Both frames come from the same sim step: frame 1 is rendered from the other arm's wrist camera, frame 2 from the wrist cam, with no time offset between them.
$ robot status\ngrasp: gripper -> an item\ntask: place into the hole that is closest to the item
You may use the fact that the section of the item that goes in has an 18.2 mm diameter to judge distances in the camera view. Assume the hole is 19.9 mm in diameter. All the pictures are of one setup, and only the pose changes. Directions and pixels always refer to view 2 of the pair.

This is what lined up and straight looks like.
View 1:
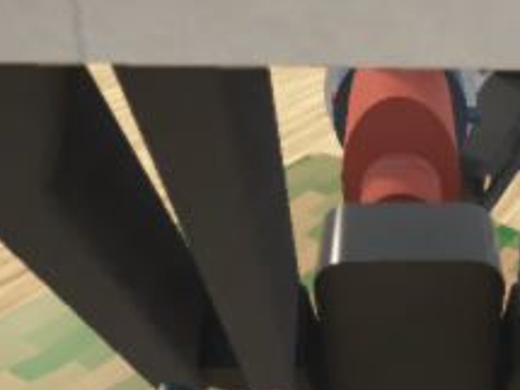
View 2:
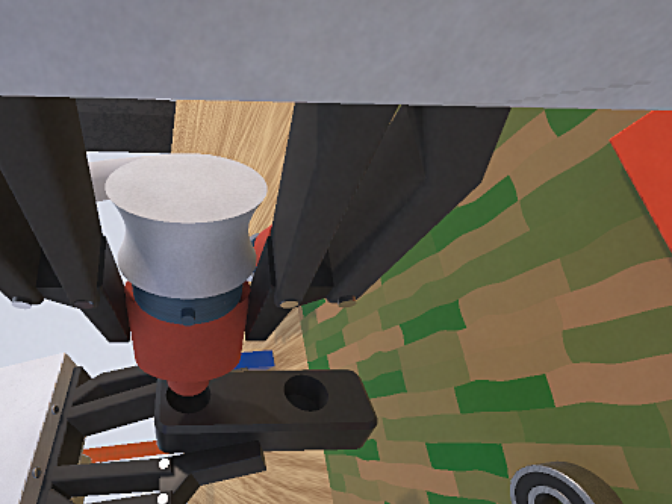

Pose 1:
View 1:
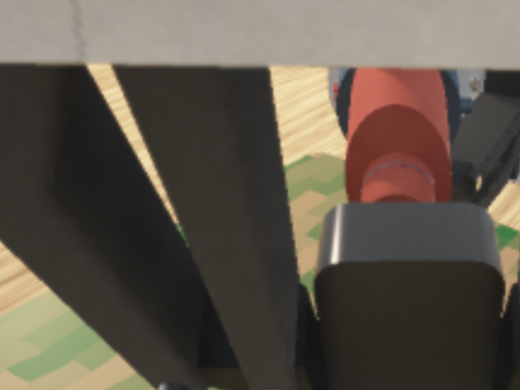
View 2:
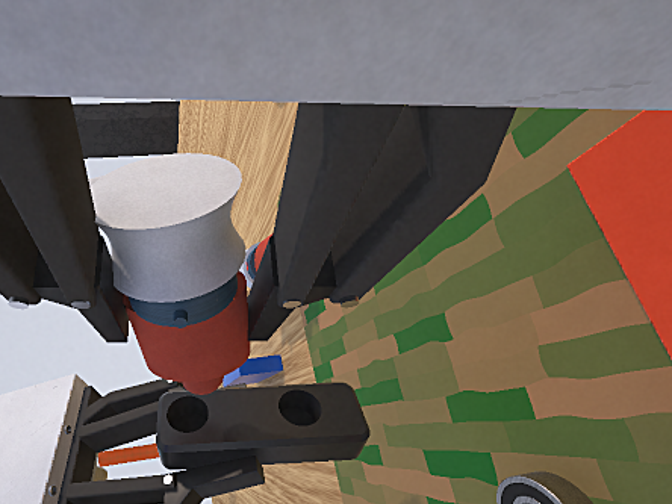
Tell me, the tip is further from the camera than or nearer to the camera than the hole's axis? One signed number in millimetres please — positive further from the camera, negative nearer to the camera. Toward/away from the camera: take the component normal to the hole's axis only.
0.4

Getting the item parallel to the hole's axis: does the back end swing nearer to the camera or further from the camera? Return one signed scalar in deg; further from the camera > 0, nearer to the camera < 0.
0

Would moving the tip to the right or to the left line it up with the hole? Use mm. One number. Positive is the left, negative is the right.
8.5

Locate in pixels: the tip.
(202, 377)

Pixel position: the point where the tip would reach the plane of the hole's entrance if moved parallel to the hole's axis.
(205, 410)

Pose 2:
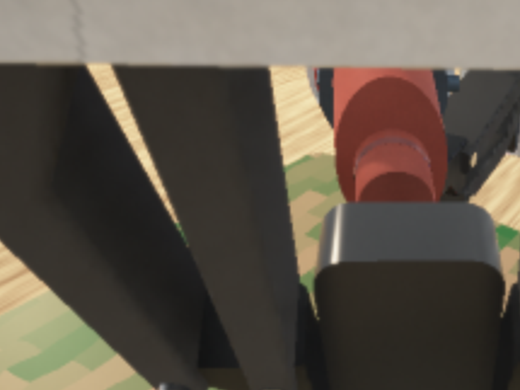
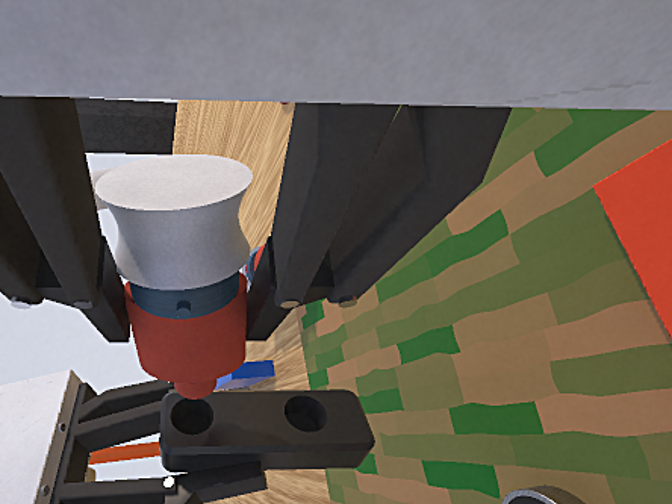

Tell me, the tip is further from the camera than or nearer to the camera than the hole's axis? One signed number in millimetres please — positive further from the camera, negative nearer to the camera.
1.3

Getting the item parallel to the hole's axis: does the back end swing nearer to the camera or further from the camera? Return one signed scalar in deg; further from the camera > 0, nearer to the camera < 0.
-4

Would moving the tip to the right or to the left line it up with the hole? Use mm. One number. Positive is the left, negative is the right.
1.4

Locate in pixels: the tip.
(195, 382)

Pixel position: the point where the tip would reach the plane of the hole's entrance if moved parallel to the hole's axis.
(195, 412)

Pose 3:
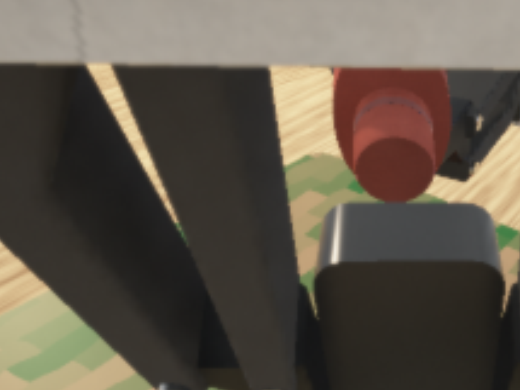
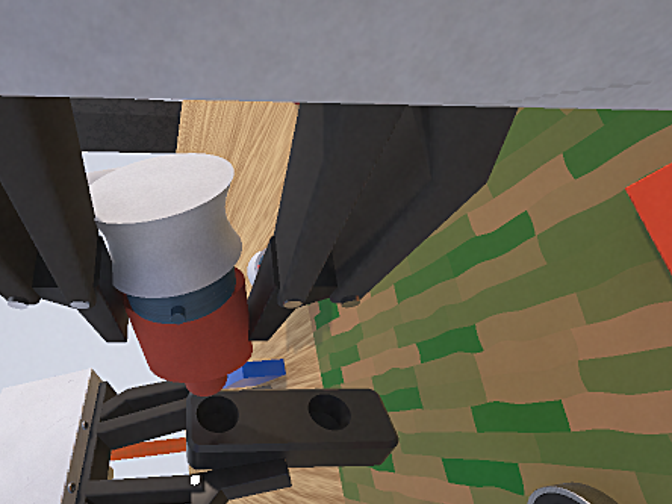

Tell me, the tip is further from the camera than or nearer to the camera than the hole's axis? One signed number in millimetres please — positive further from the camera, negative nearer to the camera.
0.6

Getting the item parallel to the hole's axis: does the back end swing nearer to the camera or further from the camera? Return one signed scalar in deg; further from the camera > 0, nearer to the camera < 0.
-1

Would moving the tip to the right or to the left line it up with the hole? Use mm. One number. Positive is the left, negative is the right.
-6.1

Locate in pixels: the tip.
(206, 379)

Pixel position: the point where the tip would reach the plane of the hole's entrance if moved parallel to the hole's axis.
(204, 411)
